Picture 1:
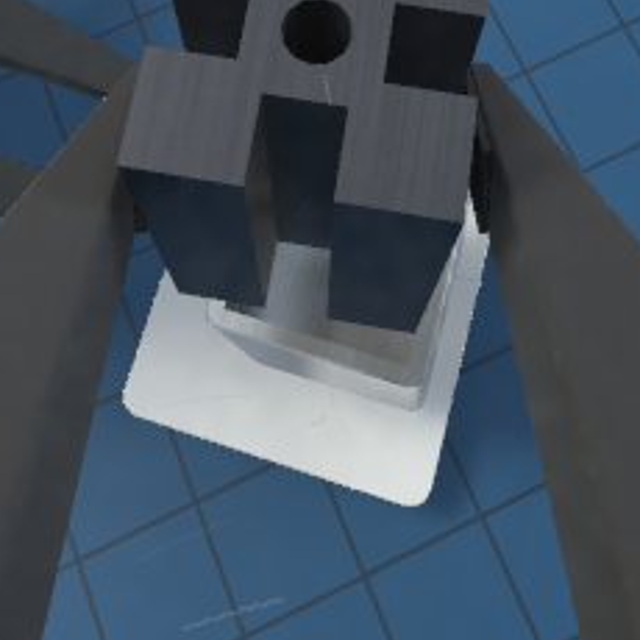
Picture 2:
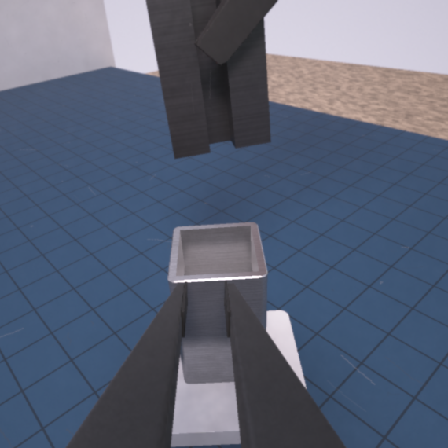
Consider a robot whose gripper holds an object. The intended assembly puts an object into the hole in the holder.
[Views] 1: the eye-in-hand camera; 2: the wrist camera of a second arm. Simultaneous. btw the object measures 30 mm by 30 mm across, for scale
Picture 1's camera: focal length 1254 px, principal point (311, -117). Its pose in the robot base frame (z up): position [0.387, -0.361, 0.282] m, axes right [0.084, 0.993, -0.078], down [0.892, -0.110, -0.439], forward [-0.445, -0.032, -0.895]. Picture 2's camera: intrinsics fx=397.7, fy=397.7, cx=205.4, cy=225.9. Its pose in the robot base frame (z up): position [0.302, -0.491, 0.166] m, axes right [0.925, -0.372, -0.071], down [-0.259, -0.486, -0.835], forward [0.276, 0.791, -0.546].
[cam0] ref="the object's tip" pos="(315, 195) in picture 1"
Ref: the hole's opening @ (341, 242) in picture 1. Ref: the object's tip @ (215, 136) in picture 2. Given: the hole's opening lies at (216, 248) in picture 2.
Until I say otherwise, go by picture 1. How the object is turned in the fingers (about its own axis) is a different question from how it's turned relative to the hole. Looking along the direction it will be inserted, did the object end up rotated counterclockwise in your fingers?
No
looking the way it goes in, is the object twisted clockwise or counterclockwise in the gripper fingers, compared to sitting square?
clockwise
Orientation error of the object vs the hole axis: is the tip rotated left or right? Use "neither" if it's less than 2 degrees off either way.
left
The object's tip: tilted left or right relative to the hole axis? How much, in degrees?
4.4 degrees left
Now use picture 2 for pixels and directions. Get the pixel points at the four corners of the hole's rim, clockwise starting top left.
(180, 230), (250, 225), (259, 271), (175, 276)
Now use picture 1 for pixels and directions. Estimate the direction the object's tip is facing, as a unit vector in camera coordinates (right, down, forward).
[0.00, 0.48, 0.88]
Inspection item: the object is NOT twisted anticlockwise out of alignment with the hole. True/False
False
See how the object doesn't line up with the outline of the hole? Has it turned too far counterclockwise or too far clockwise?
counterclockwise
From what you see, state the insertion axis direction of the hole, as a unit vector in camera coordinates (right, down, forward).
[0.08, 0.44, 0.90]
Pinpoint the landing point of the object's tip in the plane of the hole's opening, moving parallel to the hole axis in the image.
(336, 257)
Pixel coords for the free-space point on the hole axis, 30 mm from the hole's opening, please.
(329, 204)
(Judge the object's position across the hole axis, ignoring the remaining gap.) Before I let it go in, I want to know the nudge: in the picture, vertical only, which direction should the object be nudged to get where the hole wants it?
Up
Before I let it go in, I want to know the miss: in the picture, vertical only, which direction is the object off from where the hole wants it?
Down
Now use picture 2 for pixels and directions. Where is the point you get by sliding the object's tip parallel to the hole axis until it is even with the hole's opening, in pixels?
(222, 248)
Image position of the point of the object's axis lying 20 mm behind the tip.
(208, 74)
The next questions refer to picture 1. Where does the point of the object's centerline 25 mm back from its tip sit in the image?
(315, 138)
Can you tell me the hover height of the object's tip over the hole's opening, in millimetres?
46.9
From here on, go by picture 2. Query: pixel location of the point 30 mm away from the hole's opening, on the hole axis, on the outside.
(211, 182)
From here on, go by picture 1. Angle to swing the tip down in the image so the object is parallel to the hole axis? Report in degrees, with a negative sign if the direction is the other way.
-2.5
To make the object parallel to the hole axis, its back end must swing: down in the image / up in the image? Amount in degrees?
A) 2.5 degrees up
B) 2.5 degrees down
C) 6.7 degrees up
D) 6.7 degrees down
B
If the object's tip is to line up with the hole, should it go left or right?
right
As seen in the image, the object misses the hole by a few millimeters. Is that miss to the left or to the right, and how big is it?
To the left, 0.8 mm
